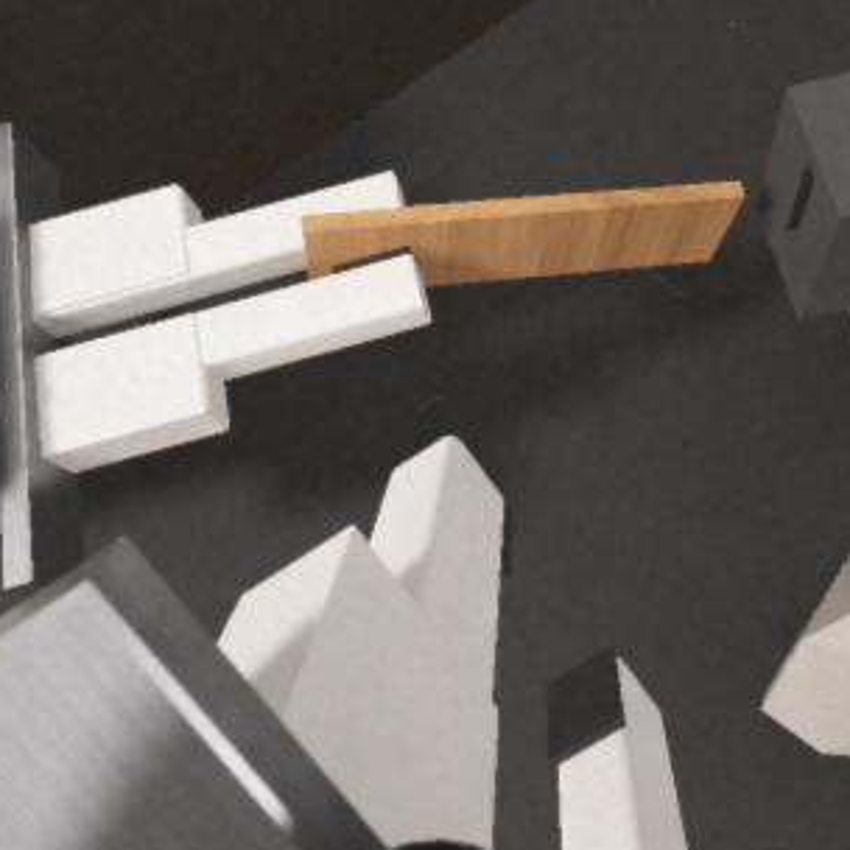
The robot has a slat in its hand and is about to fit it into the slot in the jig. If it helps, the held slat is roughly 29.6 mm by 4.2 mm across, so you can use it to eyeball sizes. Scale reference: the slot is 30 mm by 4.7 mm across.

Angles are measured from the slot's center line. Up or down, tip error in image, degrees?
Down 8°
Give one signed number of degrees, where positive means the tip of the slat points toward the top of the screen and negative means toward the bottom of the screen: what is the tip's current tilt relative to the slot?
-8
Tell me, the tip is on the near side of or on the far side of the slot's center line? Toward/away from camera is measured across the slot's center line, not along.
Far side
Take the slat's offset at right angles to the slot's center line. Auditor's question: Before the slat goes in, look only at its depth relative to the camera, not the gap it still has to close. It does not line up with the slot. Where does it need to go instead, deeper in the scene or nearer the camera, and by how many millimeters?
Nearer the camera, 23.1 mm
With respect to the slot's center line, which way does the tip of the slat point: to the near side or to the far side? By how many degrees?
8 degrees to the far side
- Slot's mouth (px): (799, 207)
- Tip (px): (724, 222)
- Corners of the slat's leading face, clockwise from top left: (740, 180), (745, 196), (710, 260), (706, 246)
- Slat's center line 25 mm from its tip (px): (623, 231)
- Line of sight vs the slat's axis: 69 degrees
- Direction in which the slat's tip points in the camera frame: [0.98, -0.10, 0.18]
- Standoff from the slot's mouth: 11.2 mm
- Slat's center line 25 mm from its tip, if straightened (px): (623, 246)
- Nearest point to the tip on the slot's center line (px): (749, 219)
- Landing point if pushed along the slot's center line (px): (770, 212)
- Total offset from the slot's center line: 23.1 mm
